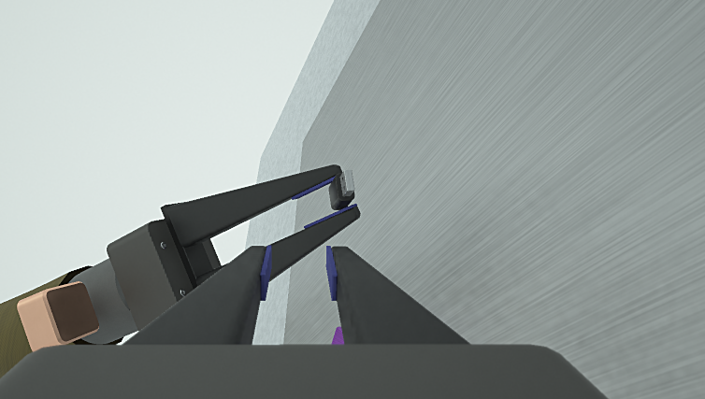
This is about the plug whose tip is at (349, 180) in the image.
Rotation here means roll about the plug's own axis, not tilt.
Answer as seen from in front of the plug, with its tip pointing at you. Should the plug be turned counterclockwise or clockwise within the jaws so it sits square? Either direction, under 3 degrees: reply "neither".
counterclockwise
